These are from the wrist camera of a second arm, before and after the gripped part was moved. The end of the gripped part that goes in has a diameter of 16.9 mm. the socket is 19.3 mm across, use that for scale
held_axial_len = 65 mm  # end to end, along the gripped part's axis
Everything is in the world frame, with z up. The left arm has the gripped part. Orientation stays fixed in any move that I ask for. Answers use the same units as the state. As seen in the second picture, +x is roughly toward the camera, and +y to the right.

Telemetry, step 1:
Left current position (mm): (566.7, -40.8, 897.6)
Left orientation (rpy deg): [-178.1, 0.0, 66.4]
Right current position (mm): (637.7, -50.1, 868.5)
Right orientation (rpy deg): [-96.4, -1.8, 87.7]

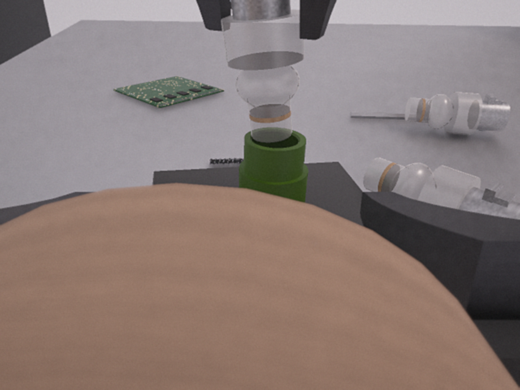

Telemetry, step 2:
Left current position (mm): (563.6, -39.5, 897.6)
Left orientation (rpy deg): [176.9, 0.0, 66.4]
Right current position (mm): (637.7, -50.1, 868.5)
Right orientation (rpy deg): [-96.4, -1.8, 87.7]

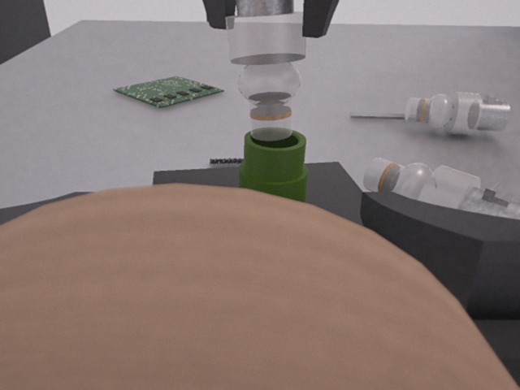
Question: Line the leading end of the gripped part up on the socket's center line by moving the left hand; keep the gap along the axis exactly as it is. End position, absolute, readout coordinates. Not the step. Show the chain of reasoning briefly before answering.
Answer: Now at (563.6, -39.5, 897.6)
Move by (1.3, 1.4, 0.0)
x: 563.6 + 1.3 = 564.9
y: -39.5 + 1.4 = -38.1
z: 897.6 + 0.0 = 897.6
Answer: (564.9, -38.1, 897.6)
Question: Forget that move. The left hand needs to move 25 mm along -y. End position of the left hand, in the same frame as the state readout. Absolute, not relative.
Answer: (563.6, -64.5, 897.6)
